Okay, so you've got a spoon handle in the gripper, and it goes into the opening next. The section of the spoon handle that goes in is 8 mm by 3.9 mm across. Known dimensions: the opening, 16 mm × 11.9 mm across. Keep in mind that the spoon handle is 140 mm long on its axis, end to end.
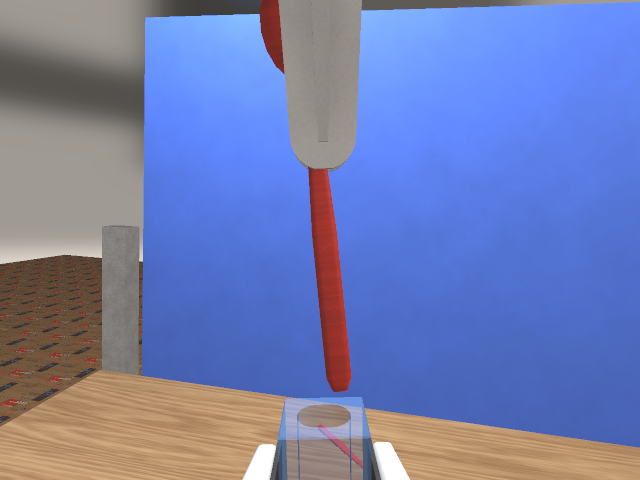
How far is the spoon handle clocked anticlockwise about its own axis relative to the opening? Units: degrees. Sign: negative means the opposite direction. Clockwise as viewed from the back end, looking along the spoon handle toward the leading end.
0

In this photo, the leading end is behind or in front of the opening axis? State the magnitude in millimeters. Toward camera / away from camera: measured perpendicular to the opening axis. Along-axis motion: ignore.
7 mm behind

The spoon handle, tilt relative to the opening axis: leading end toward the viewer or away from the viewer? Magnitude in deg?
7 degrees toward

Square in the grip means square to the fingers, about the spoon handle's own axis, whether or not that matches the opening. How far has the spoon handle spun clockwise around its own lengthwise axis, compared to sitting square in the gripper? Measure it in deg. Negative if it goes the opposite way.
0

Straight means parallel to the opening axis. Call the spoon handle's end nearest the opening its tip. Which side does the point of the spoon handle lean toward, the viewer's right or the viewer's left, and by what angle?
The viewer's right, 5°

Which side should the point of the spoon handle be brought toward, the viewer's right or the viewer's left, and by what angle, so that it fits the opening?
The viewer's left, 5°
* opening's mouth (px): [323, 415]
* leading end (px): [340, 390]
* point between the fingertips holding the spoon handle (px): [323, 170]
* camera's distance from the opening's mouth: 12.1 cm
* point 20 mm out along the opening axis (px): [322, 350]
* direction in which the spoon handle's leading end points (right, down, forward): [0.10, 0.99, -0.03]
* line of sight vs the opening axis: 59 degrees
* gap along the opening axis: 4 mm
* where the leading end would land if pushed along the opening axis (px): [340, 402]
